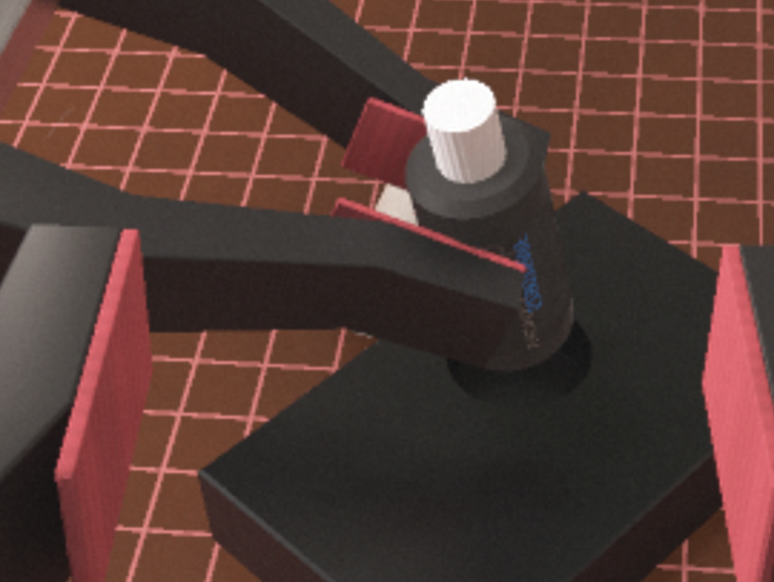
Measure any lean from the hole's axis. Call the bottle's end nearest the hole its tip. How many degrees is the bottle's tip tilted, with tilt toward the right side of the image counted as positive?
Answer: 8°

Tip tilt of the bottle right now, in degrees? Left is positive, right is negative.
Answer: -8°

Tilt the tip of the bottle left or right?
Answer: Left

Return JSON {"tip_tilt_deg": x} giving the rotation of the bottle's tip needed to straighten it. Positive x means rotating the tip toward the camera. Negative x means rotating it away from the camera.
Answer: {"tip_tilt_deg": 7}

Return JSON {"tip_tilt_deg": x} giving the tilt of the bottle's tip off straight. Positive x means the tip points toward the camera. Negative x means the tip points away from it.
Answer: {"tip_tilt_deg": -7}

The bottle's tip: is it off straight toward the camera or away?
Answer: Away, by 7°.

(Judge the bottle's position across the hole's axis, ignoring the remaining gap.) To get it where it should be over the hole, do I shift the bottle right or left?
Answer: right

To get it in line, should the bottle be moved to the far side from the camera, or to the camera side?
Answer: To the far side from the camera, 15 mm.
